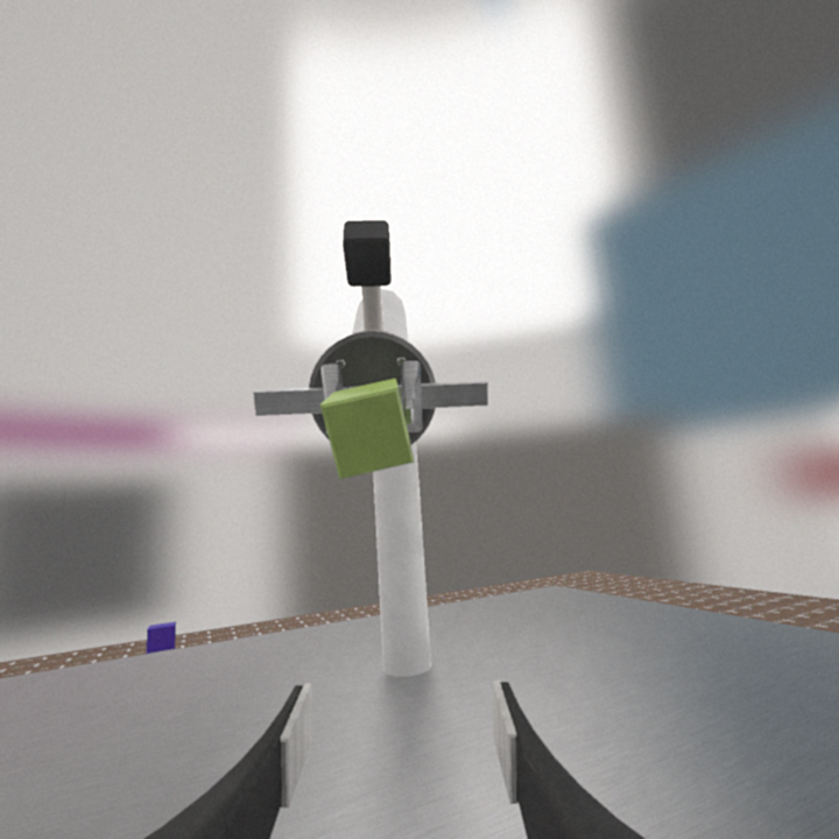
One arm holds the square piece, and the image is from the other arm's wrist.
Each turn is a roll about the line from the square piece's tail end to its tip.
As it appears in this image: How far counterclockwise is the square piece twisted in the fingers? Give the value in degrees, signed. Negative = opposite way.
10

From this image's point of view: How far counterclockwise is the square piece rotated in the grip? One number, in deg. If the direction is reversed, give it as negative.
10

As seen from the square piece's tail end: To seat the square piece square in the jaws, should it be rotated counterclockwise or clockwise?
Counterclockwise
